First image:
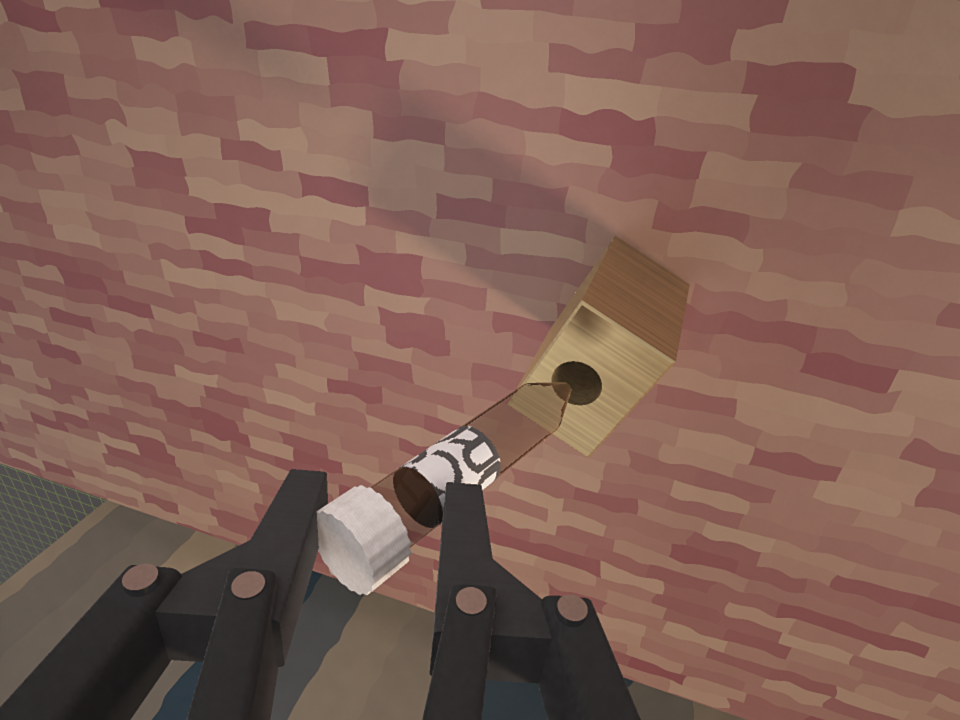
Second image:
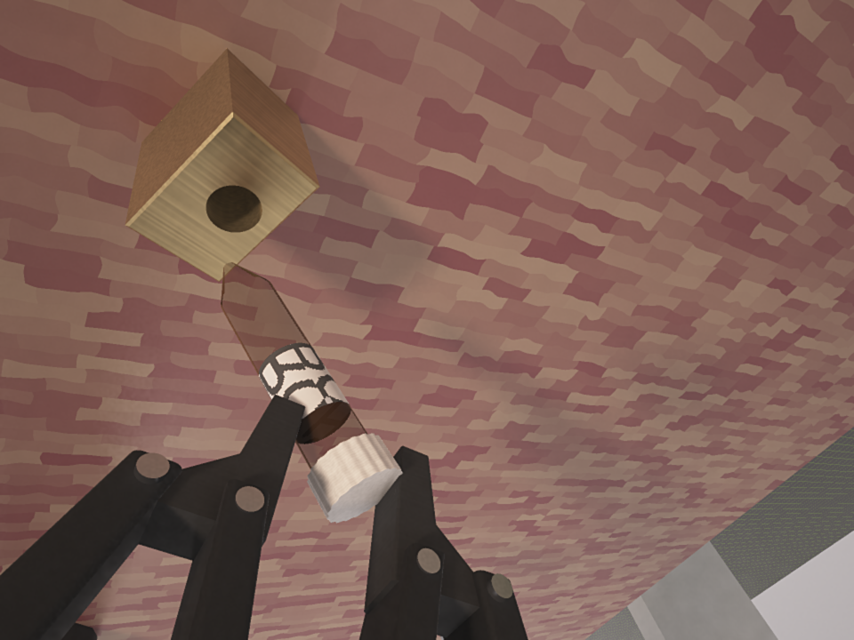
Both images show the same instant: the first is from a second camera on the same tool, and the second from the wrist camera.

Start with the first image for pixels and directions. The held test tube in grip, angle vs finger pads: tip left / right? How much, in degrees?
39 degrees right
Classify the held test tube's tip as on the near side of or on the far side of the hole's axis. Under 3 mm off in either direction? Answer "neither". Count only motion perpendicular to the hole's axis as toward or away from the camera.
near side
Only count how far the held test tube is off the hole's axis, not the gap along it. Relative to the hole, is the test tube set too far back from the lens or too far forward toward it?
Too far forward toward the lens, 8.0 mm.
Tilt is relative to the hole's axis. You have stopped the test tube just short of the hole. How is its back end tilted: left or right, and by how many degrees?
Left, 19°
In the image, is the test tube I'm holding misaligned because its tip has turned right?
Yes
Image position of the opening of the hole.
(576, 383)
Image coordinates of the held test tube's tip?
(565, 388)
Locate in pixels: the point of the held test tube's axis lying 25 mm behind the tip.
(505, 432)
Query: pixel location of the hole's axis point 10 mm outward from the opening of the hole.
(568, 402)
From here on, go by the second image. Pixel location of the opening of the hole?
(234, 209)
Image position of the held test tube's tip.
(229, 267)
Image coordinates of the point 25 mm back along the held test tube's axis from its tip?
(269, 333)
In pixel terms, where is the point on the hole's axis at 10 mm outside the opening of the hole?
(235, 228)
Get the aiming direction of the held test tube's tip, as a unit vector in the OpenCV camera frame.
[-0.55, -0.68, 0.49]
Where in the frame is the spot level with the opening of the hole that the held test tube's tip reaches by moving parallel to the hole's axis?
(228, 235)
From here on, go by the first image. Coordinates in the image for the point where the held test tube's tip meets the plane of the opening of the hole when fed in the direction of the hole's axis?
(579, 358)
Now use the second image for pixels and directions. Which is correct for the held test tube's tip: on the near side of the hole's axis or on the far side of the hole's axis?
far side
